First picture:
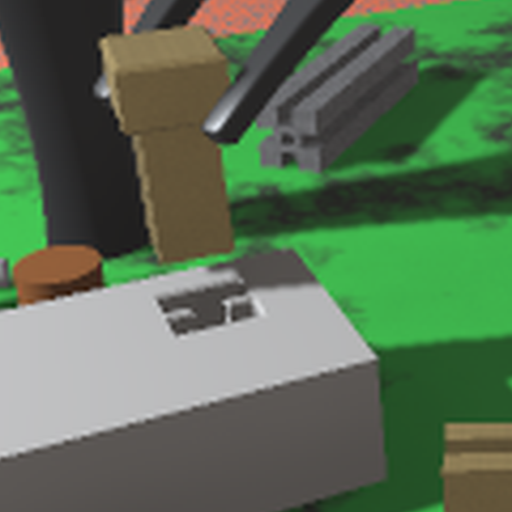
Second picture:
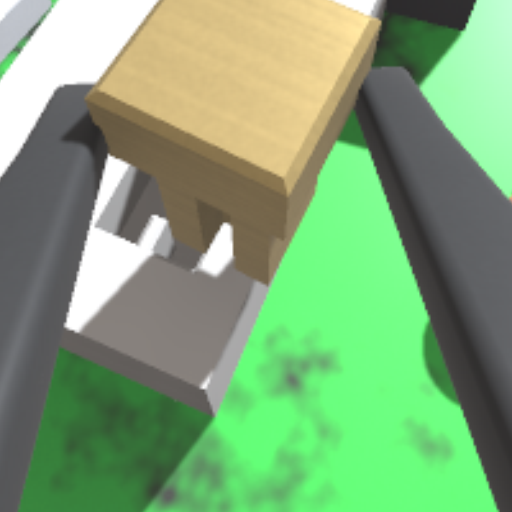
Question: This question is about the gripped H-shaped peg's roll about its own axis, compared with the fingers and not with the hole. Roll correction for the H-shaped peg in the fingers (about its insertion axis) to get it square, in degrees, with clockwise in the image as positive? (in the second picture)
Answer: -31.3°
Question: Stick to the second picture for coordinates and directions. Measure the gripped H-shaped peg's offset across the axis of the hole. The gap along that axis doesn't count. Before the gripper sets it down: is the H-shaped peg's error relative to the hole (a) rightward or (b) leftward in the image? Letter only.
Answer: a
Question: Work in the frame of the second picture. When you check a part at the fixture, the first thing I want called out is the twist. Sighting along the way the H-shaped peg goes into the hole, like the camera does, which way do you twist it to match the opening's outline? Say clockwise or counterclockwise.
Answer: counterclockwise
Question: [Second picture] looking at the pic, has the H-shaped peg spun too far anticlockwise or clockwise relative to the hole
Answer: clockwise
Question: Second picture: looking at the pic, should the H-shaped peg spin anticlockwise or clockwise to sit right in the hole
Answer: anticlockwise
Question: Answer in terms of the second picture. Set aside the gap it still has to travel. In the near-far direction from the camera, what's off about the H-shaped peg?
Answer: It's too near the camera.
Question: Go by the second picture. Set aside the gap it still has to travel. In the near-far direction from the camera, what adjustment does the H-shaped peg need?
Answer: Move it farther from the camera.
